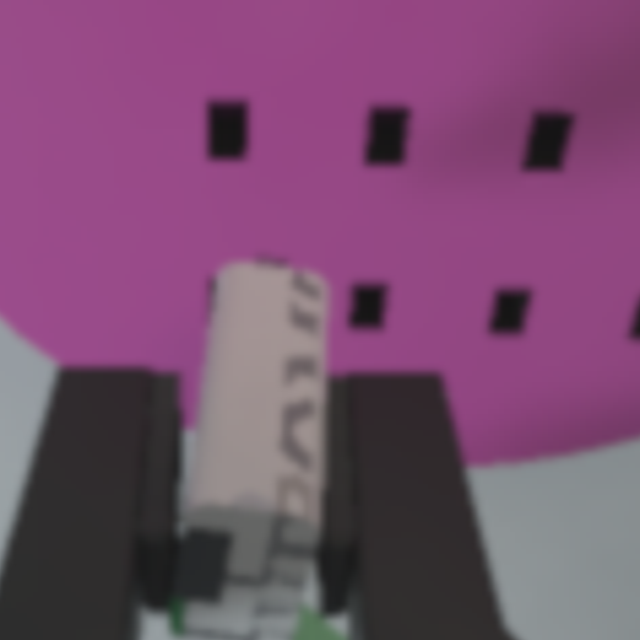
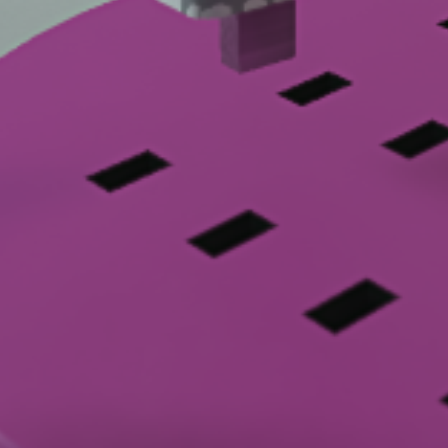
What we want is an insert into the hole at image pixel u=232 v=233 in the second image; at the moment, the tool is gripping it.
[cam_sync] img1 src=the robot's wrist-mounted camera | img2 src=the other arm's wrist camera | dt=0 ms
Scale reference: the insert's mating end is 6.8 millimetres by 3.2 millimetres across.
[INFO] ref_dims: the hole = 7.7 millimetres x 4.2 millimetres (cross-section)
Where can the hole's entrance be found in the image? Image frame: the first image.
[367, 307]
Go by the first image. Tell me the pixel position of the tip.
[267, 280]
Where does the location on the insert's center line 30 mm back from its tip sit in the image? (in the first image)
[242, 556]
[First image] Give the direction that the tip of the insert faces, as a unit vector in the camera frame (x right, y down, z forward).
[0.07, -0.58, 0.81]
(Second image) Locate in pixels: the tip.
[258, 60]
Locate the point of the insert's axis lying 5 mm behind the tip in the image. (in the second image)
[257, 13]
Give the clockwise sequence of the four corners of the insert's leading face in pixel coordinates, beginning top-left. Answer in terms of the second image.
[220, 64], [277, 47], [296, 57], [239, 74]
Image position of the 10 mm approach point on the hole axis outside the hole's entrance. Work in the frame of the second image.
[227, 136]
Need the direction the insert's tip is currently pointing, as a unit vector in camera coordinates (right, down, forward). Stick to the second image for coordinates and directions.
[0.01, 0.95, 0.33]
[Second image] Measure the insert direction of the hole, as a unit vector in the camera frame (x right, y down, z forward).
[0.02, 0.93, 0.38]
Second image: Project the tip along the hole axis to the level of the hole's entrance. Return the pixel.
[261, 140]
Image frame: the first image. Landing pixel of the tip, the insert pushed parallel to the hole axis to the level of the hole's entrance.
[270, 217]
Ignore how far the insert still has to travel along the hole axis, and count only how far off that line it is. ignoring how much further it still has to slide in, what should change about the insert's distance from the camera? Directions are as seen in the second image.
make it closer
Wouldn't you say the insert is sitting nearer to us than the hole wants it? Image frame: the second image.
No
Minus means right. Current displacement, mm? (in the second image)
-3.2 mm
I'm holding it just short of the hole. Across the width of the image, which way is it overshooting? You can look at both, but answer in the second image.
To the right.
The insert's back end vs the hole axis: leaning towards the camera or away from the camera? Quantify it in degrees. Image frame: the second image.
Away, 3°
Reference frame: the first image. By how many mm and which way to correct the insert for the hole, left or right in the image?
10.3 mm right
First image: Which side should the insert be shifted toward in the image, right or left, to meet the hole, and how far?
Right, 10.3 mm
